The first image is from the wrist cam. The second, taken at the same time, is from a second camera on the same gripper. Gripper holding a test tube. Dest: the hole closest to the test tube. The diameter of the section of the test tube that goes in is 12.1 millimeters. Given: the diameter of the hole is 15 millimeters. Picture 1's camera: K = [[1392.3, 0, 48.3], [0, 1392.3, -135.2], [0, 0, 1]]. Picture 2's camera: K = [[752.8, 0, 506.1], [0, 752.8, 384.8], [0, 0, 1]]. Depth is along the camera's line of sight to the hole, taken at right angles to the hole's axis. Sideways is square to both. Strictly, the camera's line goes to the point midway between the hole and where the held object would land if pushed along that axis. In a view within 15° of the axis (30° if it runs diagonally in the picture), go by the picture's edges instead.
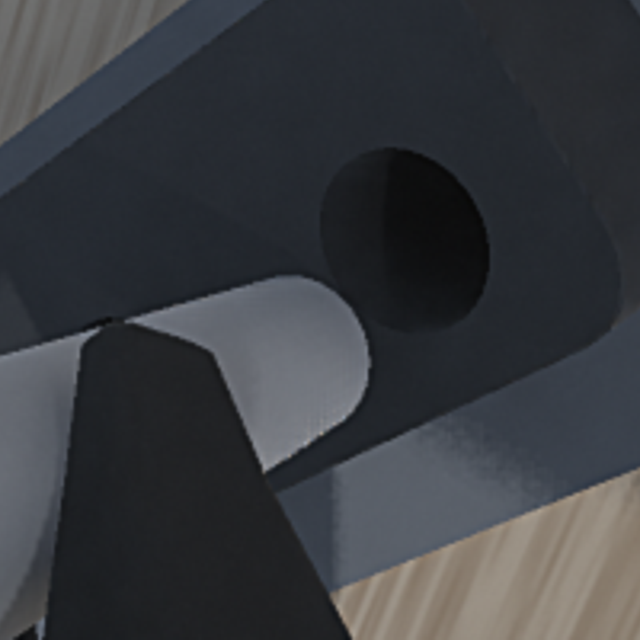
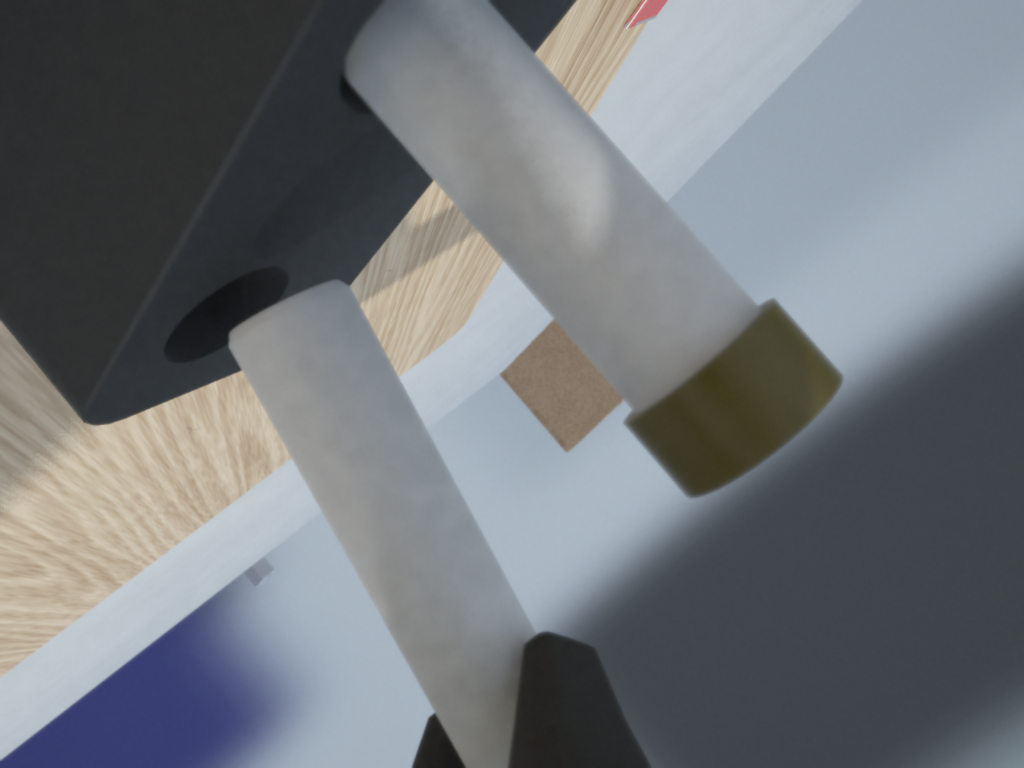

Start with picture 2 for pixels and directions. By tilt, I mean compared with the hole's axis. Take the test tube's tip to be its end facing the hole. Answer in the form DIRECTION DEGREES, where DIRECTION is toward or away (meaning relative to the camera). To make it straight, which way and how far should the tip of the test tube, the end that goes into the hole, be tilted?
away 12
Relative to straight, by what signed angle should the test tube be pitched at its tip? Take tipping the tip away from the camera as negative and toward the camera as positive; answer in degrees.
-12°
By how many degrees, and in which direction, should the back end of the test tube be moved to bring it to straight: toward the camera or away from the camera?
12°, toward the camera
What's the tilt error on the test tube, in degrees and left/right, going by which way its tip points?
11° right
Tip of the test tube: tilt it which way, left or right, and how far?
11° to the left
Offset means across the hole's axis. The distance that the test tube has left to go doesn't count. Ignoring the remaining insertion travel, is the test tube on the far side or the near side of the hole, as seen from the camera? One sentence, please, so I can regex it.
It is on the near side.
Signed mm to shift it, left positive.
5 mm
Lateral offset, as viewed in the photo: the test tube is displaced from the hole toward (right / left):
Right
